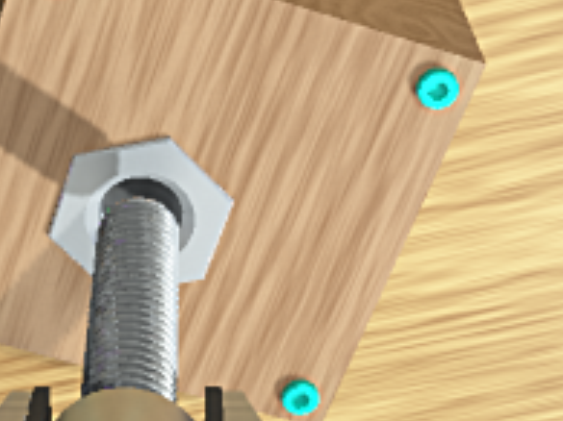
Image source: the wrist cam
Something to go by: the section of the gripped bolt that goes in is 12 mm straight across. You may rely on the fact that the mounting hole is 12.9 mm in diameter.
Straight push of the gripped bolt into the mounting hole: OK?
Not yet. Shift the gripped bolt 3.3 mm away from the camera. Then guide it straight in.

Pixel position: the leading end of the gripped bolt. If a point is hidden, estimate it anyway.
[138, 231]

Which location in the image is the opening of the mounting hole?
[140, 220]

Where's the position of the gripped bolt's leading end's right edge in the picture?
[177, 233]

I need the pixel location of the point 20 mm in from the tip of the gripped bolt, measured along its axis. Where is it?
[133, 306]

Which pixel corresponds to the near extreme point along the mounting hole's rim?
[142, 183]

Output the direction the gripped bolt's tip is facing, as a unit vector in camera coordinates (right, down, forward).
[0.00, -0.47, 0.88]

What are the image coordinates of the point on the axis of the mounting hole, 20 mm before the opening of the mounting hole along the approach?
[136, 291]

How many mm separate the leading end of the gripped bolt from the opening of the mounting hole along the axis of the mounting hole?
9.0 mm

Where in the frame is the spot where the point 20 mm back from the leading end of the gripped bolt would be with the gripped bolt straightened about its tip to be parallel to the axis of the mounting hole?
[133, 306]

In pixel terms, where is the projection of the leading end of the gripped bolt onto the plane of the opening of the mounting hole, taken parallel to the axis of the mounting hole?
[139, 201]

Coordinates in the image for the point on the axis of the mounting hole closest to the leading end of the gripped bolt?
[138, 250]
